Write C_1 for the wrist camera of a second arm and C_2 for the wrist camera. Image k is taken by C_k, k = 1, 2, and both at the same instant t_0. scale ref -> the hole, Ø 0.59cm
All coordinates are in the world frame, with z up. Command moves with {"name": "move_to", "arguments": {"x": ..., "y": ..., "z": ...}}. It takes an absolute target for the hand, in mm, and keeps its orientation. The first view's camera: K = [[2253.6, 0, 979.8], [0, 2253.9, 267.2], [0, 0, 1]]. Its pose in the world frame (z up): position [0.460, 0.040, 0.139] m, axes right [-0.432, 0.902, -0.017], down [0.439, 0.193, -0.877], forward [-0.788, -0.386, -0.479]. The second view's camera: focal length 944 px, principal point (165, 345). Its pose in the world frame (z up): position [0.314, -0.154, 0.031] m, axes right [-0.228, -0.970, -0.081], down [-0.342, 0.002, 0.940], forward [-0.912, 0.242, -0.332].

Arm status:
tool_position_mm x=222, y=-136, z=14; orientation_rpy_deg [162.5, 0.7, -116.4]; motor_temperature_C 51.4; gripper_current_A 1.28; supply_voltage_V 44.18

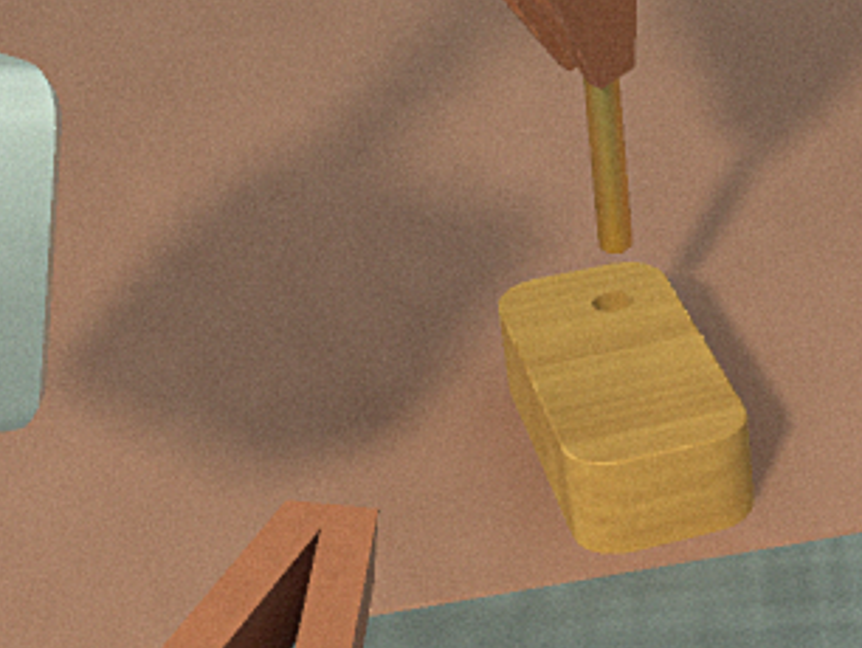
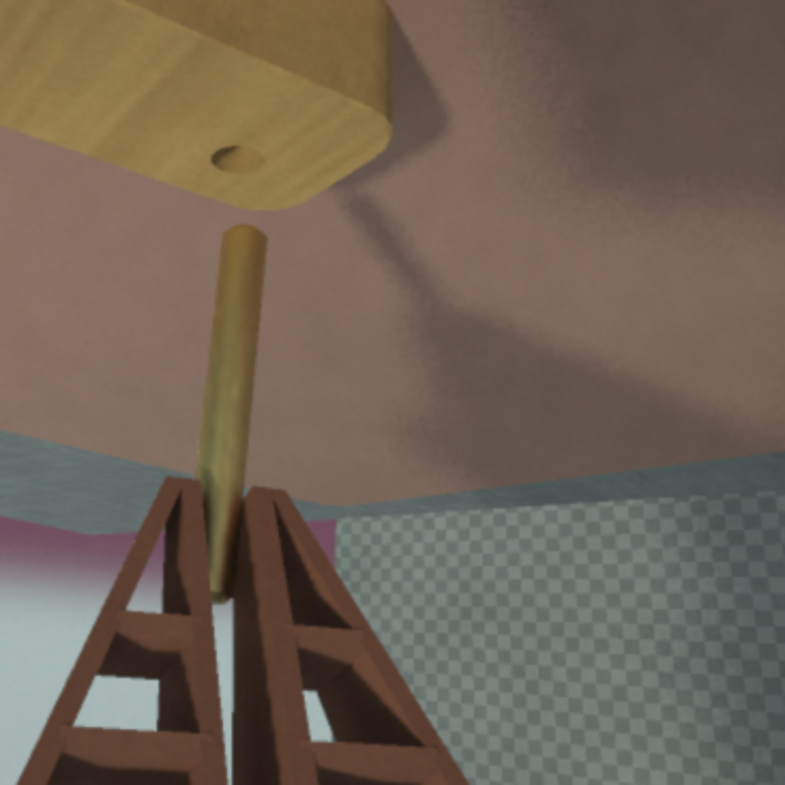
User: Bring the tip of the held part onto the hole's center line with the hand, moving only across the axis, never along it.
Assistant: {"name": "move_to", "arguments": {"x": 225, "y": -135, "z": 14}}

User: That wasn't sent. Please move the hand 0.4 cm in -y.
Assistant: {"name": "move_to", "arguments": {"x": 222, "y": -140, "z": 14}}
